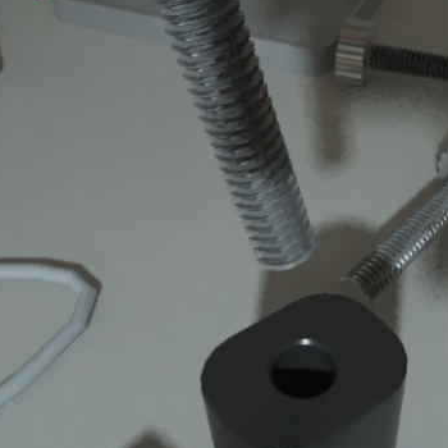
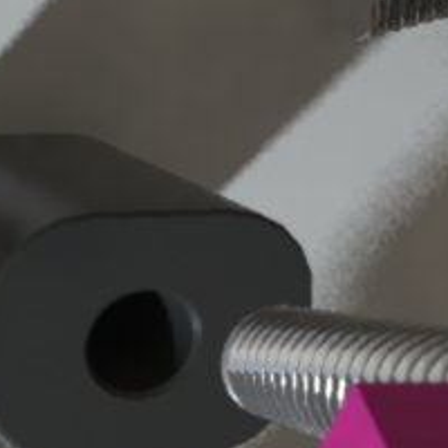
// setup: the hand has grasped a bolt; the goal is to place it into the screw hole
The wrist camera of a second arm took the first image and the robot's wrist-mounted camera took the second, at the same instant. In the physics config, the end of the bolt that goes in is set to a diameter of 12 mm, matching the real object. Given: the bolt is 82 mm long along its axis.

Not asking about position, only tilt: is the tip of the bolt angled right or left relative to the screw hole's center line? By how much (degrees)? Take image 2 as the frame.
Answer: 7 deg right
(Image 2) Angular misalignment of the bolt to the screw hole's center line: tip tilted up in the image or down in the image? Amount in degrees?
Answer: 14 deg down
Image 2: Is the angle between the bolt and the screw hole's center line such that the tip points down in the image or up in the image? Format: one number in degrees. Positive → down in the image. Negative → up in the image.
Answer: +14
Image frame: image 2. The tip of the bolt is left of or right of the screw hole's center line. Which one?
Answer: Right
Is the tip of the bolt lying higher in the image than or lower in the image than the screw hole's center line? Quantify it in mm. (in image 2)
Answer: 7.0 mm higher
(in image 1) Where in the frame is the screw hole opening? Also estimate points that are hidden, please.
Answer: (303, 368)
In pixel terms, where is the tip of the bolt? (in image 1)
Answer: (286, 251)
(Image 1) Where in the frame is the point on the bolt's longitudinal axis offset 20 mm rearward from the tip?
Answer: (253, 159)
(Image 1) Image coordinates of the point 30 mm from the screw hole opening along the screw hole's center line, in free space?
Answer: (300, 267)
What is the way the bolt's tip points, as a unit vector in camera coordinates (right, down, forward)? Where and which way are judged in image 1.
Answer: [0.22, 0.76, 0.61]
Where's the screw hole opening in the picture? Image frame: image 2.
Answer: (143, 343)
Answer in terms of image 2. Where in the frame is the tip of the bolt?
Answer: (277, 362)
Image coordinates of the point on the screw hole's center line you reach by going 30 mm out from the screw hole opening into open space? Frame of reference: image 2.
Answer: (262, 436)
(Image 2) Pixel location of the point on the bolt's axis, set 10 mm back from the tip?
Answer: (319, 372)
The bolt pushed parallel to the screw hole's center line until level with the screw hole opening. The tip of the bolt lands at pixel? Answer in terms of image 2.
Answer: (164, 288)
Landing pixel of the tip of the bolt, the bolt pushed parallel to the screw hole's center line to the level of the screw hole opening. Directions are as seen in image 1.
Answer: (291, 342)
